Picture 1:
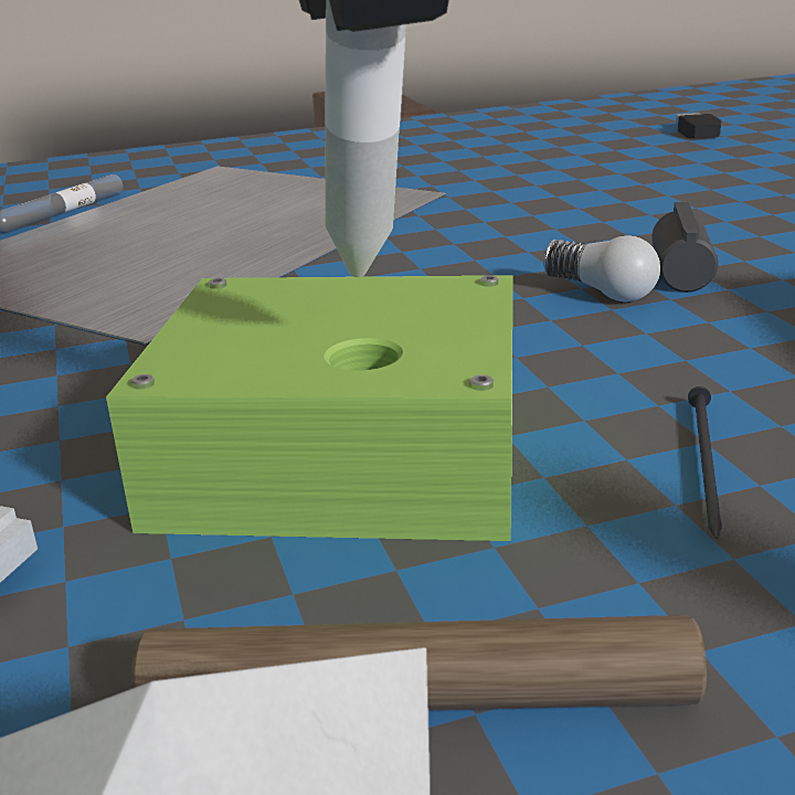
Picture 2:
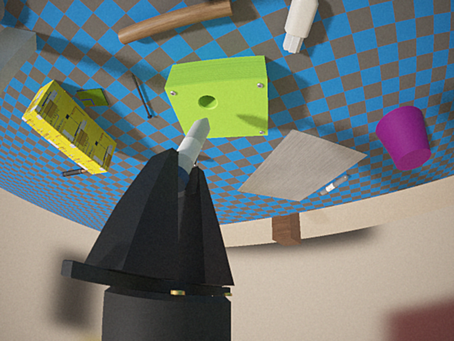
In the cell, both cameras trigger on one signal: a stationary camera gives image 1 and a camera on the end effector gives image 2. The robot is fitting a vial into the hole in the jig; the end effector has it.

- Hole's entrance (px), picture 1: (363, 353)
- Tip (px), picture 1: (357, 272)
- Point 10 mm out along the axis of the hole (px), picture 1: (360, 307)
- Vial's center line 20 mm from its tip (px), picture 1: (360, 185)
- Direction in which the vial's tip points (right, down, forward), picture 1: [-0.06, 0.71, 0.71]
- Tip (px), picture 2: (206, 119)
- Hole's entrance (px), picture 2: (207, 102)
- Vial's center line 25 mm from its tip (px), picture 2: (195, 138)
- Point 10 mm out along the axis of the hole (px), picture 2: (206, 111)
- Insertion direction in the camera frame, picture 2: [0.04, -0.87, 0.49]
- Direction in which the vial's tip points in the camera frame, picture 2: [0.21, -0.68, 0.71]
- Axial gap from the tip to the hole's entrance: 17.2 mm
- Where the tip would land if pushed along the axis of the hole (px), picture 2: (208, 103)
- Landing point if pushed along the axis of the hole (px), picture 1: (362, 352)

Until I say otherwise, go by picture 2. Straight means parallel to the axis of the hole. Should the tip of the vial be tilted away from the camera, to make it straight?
No

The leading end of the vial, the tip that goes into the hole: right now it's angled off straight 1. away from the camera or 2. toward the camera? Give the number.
1

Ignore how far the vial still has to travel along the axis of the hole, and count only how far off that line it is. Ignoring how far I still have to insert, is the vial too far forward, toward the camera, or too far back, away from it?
It's too far back.

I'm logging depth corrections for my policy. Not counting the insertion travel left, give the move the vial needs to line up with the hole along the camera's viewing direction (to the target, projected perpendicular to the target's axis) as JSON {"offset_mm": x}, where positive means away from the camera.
{"offset_mm": -0.6}

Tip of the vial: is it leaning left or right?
Right.

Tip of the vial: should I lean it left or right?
Left.
